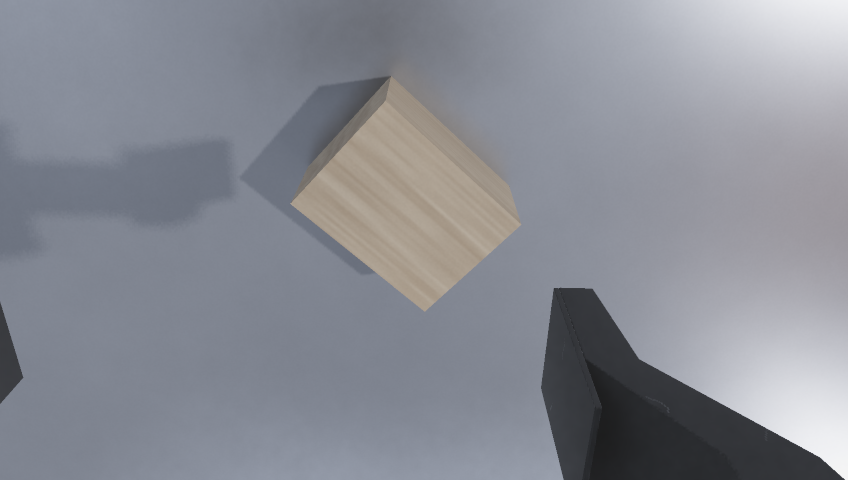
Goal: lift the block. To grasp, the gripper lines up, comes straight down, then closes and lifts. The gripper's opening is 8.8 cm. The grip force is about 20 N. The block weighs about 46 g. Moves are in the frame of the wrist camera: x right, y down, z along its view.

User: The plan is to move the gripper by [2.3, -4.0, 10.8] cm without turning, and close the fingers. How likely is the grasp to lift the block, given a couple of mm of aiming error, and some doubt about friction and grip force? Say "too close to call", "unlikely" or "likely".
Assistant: likely

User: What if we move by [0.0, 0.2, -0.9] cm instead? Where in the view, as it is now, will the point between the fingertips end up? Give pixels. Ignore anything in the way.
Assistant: [265, 358]

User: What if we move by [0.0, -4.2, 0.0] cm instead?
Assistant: [278, 80]
